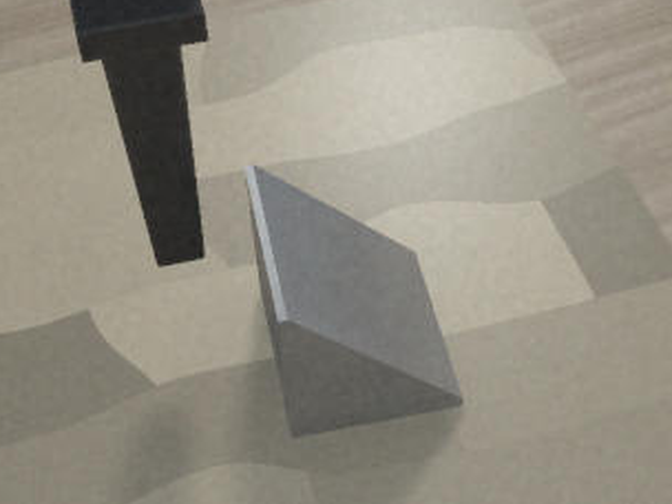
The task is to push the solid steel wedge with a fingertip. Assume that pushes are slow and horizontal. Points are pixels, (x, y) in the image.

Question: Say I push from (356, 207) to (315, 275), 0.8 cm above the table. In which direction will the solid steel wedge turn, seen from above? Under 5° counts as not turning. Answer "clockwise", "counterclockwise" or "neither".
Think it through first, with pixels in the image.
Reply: In the image, it goes mostly down.
The center of mass is at (330, 309). Projected to the push's height, it's at (332, 328).
The push's line passes left of the center of mass.
Pushing down, left of the center of mass, turns it counterclockwise.
Answer: counterclockwise
